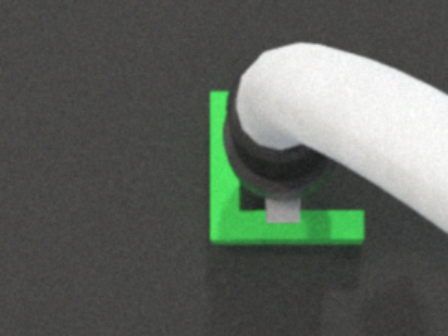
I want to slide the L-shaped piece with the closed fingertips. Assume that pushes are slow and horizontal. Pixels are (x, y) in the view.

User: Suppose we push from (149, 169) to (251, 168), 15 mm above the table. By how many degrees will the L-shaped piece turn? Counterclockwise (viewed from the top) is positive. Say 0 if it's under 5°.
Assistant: -11
